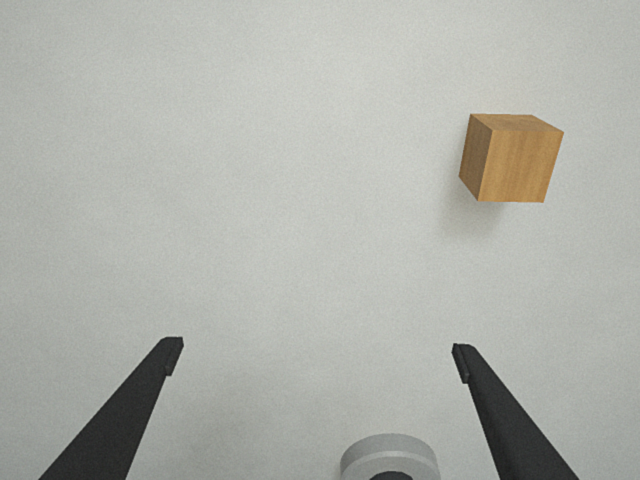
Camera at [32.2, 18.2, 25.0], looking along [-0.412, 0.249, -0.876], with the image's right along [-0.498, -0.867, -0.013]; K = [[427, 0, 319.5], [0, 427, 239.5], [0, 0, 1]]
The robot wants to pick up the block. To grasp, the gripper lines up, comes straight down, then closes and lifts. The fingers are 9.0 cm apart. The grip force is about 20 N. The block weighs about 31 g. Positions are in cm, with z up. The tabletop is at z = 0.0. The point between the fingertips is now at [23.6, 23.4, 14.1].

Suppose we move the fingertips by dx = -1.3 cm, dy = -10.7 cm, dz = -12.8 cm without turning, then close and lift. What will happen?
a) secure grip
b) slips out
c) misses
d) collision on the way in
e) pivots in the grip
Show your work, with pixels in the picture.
Open fingertips: [420, 122] and [584, 126]
Their height above the table: 1.2 cm
Way in: clear.
The fingers overlap it by 2.5 cm from their tips.
Width at the pads: 3.4 cm
Once gripped, the pads press on it head-on.
Weight: about 31 g
Center of mass: [505, 156], 1.6 cm horizontally from the middle of where it's gripped
The pads can hold that.
Answer: a

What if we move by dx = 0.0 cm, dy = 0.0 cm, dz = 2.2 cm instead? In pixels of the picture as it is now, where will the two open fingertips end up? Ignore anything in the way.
[161, 393] and [471, 401]
